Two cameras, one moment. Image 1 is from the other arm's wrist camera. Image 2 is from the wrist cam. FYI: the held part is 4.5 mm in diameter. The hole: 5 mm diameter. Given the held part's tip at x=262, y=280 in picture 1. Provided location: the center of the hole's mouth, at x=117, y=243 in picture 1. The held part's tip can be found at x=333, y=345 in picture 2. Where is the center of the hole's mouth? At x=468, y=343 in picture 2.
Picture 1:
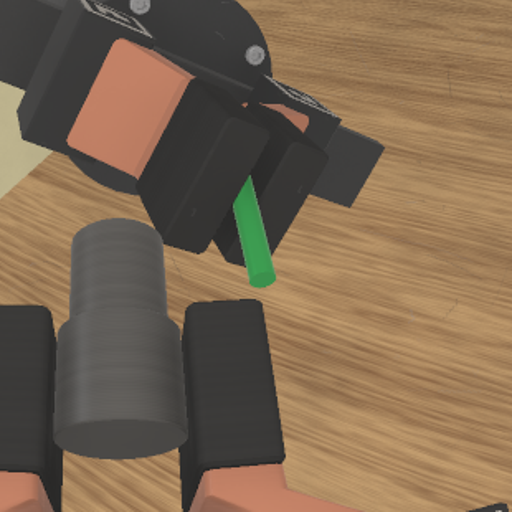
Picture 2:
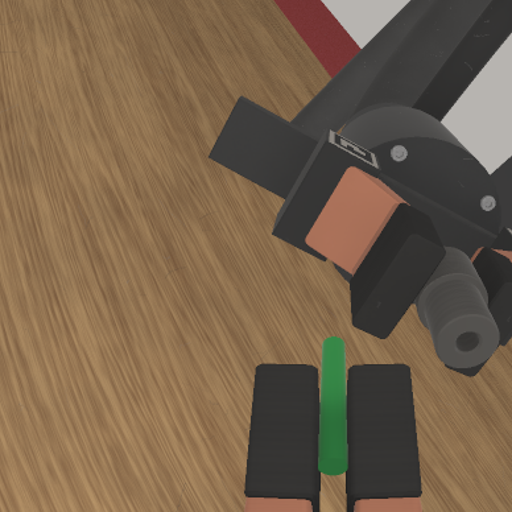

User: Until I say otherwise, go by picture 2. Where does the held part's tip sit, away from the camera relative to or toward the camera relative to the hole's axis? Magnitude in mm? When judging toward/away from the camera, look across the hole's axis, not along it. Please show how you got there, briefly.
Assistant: Picture 2: tip at x=333, y=345, hole at x=468, y=343
Picture 1: tip at x=262, y=280, hole at x=117, y=243
Let g be the gap along the axis, d the offset away from picture 2's camera, and s the offset to the right in picture 2
s ≈ -26.3 mm
In picture 2 it looks -8.8 mm out along the axis: 0.6 g + 0.79 d + 0.15 s = -8.8
In picture 1 it looks -7.1 mm out along the axis: 0.82 g - 0.43 d + 0.38 s = -7.1
Solving: g = 0.2 mm, d = -6.3 mm
=> 6.3 mm toward
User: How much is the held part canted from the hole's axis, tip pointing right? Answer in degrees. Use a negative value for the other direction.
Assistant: 1
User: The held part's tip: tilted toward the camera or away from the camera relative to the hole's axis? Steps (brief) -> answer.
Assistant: If it were straight, the held part would be seen about 34° from end-on
It's seen about 38° from end-on
Its back end leans 38 - 34 = 4° away from the camera, so its tip points toward the camera
=> Toward
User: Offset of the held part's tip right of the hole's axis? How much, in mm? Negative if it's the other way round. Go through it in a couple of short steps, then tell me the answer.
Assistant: Tip at x=333, y=345, hole at x=468, y=343
Gap along the axis ≈ 0.3 mm
Pushed straight in, it lands at x=333, y=344
Its miss has a component of 132.7 px left
Scale that way ≈ 5.04 px/mm
Offset = 132.7 / 5.04 = 26.3 mm
=> -26.3
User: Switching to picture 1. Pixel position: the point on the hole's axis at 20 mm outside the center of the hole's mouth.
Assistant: x=115, y=146
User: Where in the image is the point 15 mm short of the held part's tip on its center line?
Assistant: x=247, y=213
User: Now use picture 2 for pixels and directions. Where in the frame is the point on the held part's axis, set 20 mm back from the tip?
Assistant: x=333, y=416
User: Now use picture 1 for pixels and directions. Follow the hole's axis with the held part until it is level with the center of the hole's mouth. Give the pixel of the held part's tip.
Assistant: x=263, y=281
